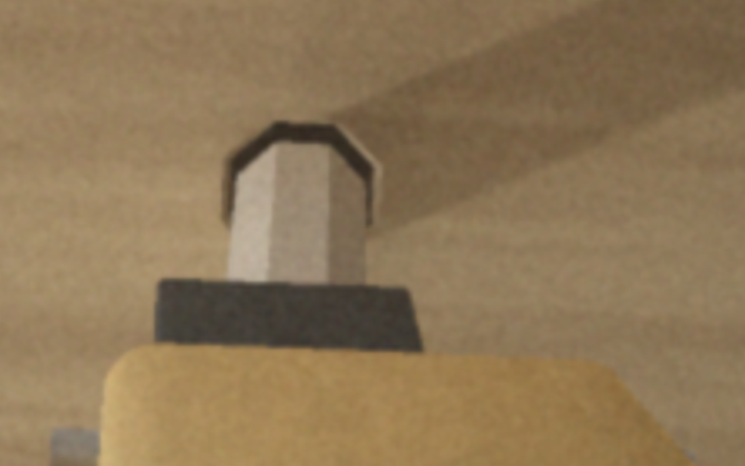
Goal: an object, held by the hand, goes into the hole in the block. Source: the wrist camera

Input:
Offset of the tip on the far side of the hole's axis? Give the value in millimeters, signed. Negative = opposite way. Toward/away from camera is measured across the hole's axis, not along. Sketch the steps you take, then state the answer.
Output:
Tip at (300, 204), hole at (301, 193)
Gap along the axis ≈ 1.2 mm
Pushed straight in, it lands at (300, 198)
Its miss has a component of 4.5 px further from the camera
Scale that way ≈ 14.66 px/mm
Offset = 4.5 / 14.66 = 0.3 mm
Answer: 0.3

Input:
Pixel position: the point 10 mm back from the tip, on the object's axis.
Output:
(297, 258)

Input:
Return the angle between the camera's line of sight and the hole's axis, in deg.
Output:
19°

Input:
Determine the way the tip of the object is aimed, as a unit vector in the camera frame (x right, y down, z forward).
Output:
[0.04, -0.24, 0.97]

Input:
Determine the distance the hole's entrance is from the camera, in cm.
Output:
20.4 cm

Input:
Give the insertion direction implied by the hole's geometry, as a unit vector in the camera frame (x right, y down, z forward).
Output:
[0.05, -0.24, 0.97]
